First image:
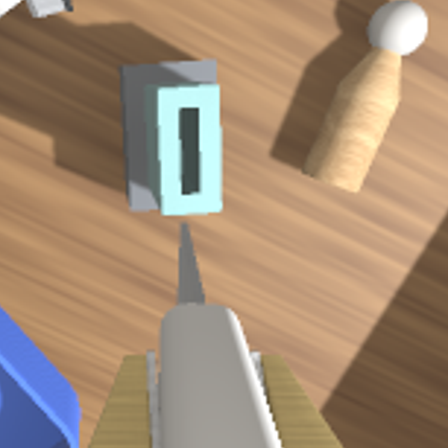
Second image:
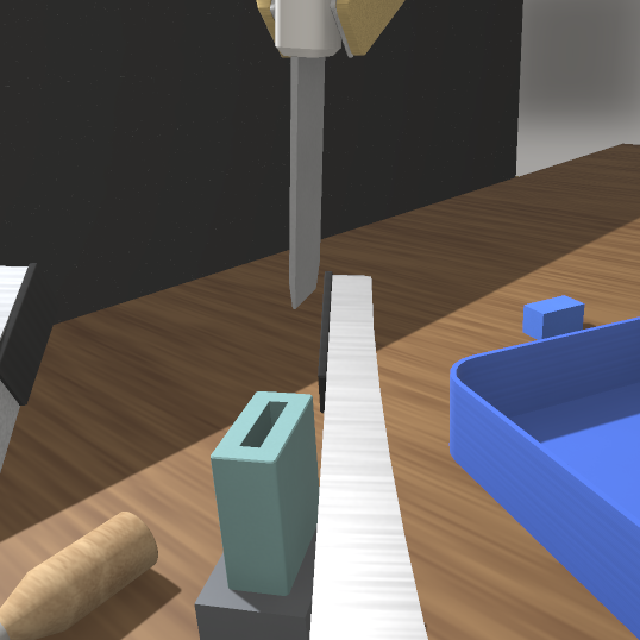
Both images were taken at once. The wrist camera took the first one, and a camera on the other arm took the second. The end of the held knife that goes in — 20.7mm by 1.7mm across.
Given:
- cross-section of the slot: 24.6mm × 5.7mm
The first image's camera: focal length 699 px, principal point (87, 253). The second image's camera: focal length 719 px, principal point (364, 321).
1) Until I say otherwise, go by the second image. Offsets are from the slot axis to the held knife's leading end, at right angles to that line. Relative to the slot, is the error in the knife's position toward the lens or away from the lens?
Away from the lens
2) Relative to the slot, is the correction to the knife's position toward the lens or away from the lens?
Toward the lens
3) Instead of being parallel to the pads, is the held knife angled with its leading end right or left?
Left
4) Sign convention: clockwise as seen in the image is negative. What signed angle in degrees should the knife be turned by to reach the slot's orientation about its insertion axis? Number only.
4
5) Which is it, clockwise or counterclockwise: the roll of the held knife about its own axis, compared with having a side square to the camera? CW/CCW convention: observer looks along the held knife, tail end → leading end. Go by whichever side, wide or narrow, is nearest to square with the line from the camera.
Clockwise
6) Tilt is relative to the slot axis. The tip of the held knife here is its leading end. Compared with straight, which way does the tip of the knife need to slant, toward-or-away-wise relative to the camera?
Toward the camera
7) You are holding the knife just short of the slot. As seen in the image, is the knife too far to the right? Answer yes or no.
Yes
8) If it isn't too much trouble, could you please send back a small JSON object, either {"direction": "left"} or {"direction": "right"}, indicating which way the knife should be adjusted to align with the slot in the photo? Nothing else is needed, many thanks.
{"direction": "left"}
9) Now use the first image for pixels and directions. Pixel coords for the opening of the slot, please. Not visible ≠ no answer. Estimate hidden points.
(189, 151)
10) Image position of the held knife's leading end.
(181, 254)
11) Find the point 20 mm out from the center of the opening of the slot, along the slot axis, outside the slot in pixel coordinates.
(200, 160)
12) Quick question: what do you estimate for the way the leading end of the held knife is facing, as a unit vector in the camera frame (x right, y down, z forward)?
[0.09, -0.26, 0.96]
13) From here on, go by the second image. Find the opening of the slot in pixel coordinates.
(265, 423)
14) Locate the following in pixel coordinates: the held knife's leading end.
(304, 298)
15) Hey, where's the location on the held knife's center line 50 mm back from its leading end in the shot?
(307, 118)
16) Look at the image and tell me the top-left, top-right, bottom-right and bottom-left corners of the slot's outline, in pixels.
(269, 401), (288, 402), (260, 447), (239, 446)
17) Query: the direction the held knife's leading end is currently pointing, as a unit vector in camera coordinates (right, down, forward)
[-0.05, 0.92, 0.39]
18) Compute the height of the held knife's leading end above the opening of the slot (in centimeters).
2.83 cm
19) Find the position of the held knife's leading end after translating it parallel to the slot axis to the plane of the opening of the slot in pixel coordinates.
(311, 387)
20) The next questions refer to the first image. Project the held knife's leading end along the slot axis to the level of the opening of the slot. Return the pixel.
(168, 230)
